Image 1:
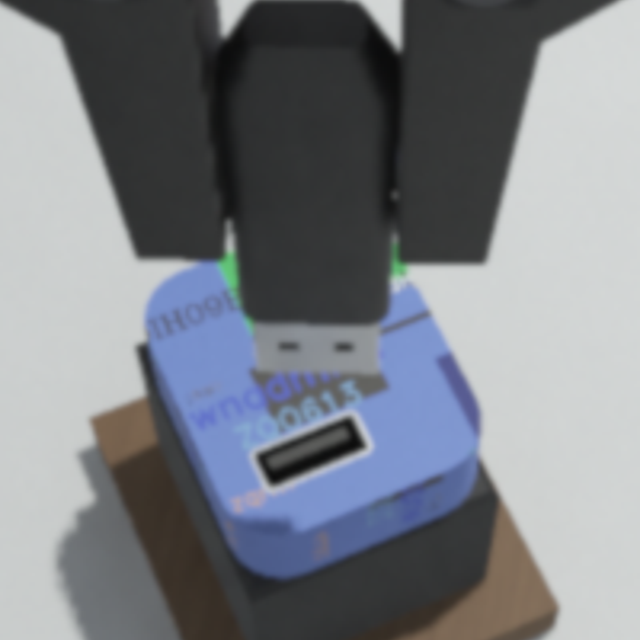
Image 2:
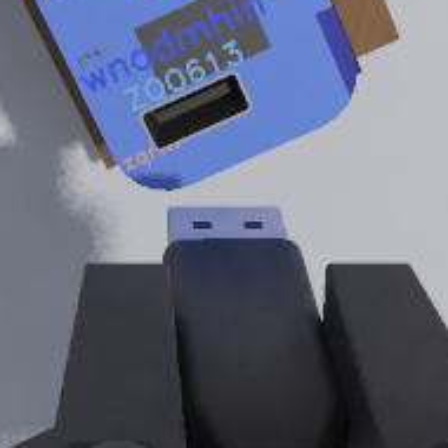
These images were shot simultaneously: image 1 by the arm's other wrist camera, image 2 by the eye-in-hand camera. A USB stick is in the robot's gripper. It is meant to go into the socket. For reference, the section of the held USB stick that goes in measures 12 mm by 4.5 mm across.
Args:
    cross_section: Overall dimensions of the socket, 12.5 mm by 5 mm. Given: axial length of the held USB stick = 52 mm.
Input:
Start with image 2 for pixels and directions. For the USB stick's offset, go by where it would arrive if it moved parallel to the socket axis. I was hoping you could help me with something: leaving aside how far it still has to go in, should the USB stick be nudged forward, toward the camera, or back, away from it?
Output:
forward

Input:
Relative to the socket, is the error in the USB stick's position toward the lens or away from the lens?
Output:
Away from the lens

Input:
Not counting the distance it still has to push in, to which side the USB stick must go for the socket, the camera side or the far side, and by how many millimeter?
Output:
To the camera side, 3.2 mm.

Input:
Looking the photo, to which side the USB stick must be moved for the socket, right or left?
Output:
Left

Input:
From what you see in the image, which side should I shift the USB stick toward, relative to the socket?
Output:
The left

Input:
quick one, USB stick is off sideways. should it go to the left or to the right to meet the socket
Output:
to the left

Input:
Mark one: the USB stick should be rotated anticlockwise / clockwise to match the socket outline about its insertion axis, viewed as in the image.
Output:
anticlockwise
